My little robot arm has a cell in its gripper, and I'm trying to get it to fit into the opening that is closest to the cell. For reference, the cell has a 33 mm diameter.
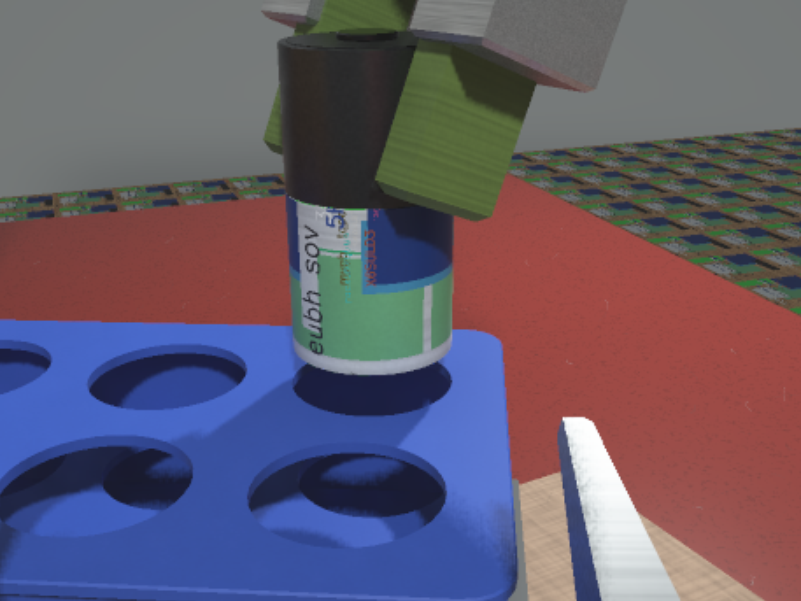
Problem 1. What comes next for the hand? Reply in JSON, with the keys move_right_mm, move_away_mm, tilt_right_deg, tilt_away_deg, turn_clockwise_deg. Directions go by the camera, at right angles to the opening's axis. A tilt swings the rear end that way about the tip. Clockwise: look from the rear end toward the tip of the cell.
{"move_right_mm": -0.3, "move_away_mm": -0.2, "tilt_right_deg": 0, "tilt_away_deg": 0, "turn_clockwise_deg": 0}
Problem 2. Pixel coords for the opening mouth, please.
(372, 379)
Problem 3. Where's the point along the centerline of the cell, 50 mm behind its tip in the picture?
(368, 99)
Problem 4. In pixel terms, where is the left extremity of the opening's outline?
(292, 381)
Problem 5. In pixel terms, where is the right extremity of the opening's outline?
(451, 378)
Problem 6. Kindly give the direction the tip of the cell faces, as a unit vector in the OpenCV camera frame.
[0.01, 0.92, 0.40]
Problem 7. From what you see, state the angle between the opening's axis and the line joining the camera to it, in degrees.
64.8°
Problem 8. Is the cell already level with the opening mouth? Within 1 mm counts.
no
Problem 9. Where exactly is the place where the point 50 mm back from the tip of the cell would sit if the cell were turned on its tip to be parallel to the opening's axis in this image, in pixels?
(368, 99)
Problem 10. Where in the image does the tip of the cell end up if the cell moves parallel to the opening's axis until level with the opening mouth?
(373, 379)
